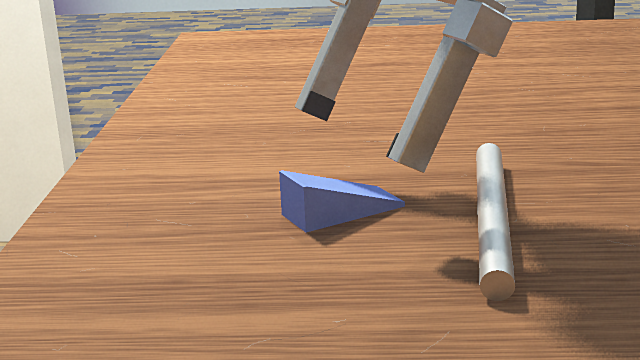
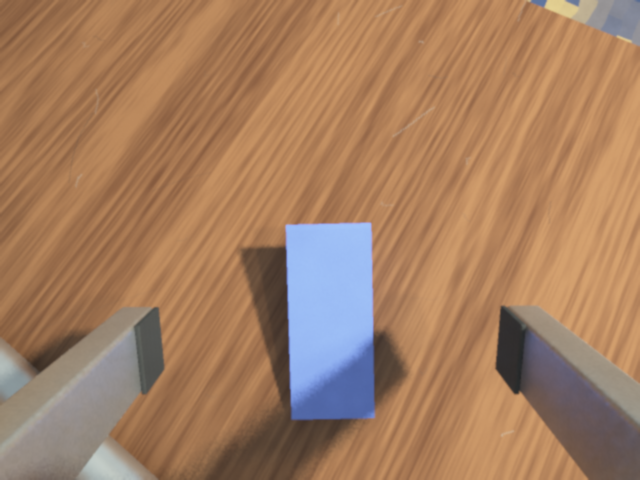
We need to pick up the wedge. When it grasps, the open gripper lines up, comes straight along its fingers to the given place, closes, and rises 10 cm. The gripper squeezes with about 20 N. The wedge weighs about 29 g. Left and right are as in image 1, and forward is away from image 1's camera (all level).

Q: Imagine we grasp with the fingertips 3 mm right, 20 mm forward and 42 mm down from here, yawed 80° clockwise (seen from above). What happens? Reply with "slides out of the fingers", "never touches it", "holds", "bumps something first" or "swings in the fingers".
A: bumps something first
